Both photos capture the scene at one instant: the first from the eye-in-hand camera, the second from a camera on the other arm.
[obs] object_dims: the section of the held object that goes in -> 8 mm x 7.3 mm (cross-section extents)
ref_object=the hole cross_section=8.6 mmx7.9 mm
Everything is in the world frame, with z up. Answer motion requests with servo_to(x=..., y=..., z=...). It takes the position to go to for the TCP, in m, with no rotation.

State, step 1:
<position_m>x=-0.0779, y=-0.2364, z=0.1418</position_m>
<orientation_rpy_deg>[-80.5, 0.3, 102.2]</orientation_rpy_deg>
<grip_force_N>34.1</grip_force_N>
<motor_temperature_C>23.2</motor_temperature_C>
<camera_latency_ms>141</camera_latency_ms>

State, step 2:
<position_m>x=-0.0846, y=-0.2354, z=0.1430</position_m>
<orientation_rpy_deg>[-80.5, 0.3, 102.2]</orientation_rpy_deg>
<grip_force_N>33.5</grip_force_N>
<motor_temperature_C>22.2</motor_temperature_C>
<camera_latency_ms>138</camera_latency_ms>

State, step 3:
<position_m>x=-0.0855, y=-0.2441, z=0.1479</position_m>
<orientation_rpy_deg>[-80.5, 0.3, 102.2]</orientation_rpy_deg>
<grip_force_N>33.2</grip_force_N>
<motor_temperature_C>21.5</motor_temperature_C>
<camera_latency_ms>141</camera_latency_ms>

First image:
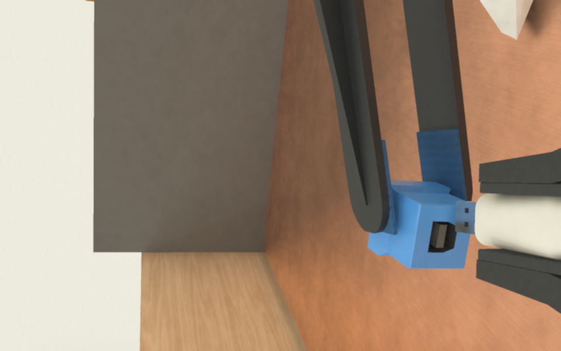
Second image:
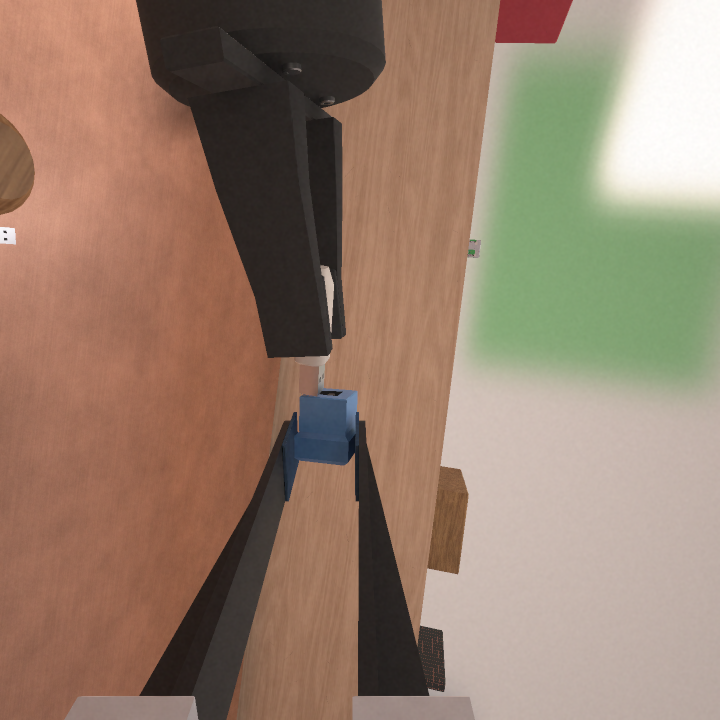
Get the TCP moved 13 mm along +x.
servo_to(x=-0.0725, y=-0.2441, z=0.1479)
